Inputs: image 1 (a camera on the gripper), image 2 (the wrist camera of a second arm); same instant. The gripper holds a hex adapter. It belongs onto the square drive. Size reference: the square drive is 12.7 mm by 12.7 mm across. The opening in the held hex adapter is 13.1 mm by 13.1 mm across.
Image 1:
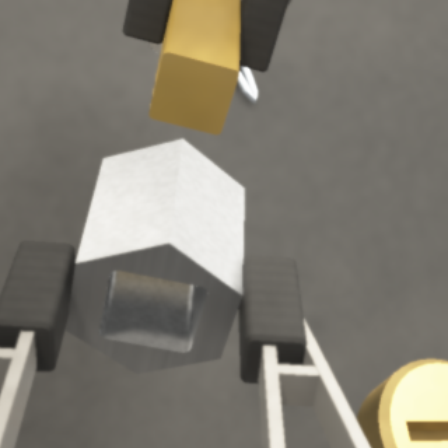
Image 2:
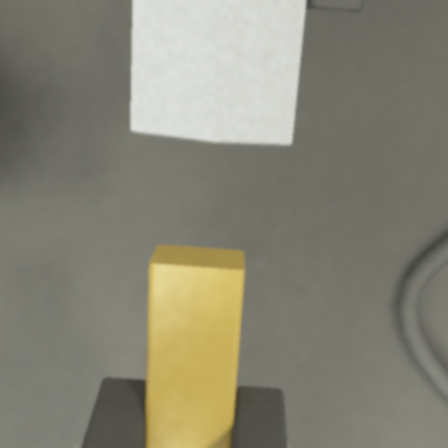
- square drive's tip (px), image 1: (193, 95)
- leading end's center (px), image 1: (167, 204)
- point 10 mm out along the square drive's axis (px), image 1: (189, 127)
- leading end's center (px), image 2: (211, 135)
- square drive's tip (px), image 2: (199, 256)
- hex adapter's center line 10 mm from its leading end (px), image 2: (216, 61)
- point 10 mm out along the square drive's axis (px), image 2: (202, 183)
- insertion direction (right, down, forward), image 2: [-0.08, 0.92, 0.37]
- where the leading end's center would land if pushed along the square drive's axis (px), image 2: (206, 240)
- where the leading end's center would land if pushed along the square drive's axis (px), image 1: (174, 151)
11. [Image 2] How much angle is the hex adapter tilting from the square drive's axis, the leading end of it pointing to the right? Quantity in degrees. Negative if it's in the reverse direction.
0
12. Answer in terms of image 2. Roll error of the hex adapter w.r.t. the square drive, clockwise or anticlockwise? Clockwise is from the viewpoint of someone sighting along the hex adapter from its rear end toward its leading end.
anticlockwise
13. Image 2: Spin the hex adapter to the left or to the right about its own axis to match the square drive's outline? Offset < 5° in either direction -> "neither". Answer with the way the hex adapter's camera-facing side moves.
neither
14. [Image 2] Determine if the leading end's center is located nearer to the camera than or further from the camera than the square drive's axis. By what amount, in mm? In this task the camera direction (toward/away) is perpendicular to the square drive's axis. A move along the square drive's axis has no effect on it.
11.6 mm further
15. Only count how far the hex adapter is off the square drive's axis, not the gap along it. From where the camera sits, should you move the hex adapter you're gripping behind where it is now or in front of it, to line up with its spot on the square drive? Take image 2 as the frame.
In front
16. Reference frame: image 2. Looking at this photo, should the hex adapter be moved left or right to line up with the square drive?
It should be moved left.
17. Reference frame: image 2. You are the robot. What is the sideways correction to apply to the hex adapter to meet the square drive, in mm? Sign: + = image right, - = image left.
-0.9 mm
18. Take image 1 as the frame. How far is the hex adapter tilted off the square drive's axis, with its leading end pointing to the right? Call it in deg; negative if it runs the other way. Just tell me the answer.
0
